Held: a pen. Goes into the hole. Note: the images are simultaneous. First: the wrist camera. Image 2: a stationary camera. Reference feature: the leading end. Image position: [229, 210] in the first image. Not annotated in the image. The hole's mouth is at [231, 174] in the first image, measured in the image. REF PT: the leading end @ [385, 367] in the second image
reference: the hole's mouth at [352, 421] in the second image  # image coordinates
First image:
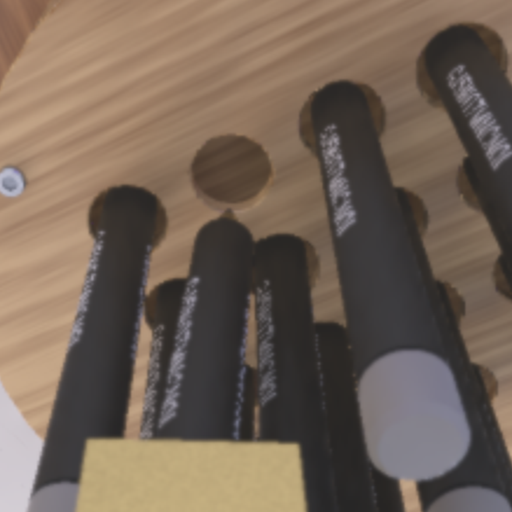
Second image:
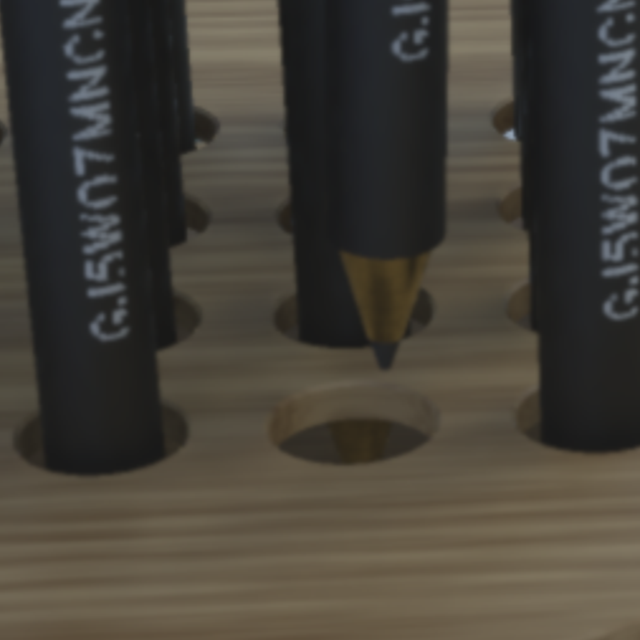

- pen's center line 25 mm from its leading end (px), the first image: [220, 275]
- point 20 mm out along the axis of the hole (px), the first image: [231, 222]
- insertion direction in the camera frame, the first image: [0.02, -0.59, 0.81]
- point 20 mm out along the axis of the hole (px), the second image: [341, 224]
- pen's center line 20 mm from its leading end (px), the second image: [386, 174]
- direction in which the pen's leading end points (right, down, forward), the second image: [-0.07, 0.87, 0.48]
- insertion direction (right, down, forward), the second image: [-0.02, 0.89, 0.47]
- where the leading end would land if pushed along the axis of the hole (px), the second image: [386, 392]
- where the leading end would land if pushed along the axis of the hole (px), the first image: [229, 204]
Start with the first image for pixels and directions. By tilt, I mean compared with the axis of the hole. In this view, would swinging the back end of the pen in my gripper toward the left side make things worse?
Yes
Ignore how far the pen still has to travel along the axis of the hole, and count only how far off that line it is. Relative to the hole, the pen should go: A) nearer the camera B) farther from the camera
A
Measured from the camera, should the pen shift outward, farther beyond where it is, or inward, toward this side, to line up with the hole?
Inward
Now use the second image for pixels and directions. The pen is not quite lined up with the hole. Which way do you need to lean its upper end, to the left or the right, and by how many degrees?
To the left, 2.8°
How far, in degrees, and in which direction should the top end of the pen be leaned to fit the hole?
2.8° to the left
